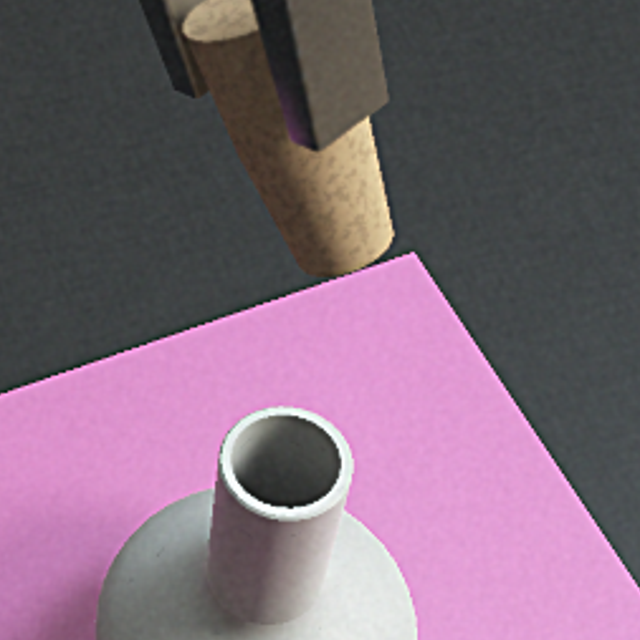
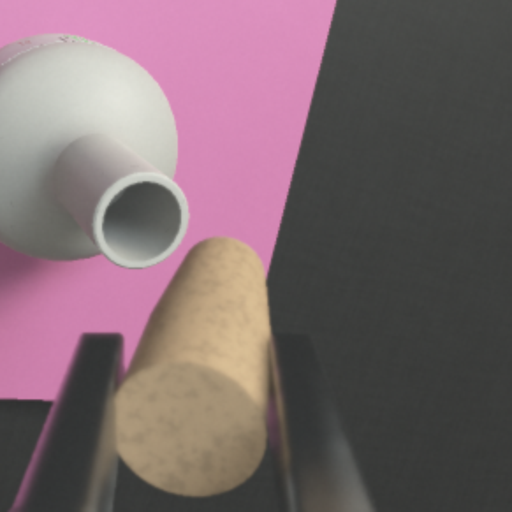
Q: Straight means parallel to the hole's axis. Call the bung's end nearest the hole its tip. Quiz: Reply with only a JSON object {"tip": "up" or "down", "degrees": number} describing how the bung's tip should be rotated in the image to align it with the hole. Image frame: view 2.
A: {"tip": "down", "degrees": 6}
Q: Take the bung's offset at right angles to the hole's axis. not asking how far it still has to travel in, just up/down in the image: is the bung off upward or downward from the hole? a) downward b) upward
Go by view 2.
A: b
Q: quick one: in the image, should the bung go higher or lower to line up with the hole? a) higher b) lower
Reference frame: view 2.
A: b
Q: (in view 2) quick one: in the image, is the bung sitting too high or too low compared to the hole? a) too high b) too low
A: a
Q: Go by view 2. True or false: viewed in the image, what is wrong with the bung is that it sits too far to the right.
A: False
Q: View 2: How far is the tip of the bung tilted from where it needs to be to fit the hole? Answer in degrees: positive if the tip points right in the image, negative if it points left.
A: +30°
